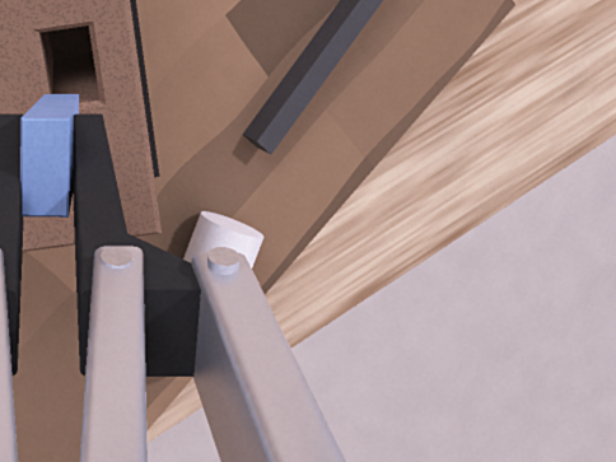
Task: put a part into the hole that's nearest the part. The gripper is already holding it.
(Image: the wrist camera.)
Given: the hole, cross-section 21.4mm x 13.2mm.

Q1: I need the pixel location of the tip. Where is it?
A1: (61, 128)
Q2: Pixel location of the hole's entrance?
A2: (70, 68)
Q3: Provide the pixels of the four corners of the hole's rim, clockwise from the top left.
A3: (39, 34), (88, 26), (100, 101), (51, 108)
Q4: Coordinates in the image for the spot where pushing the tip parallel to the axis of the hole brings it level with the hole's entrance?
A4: (61, 79)
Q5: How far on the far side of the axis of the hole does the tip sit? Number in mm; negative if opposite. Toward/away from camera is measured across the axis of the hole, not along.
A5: 3.1
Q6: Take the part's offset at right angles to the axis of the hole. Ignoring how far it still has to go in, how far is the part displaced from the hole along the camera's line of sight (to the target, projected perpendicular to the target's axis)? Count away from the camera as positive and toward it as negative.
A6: +3.1 mm
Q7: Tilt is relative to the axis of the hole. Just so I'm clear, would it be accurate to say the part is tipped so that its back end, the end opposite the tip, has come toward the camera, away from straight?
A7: Yes
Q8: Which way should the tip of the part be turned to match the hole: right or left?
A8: Left
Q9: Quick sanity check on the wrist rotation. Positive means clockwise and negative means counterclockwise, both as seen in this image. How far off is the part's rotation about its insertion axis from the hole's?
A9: 9°
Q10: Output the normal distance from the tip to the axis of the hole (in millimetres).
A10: 3.8 mm
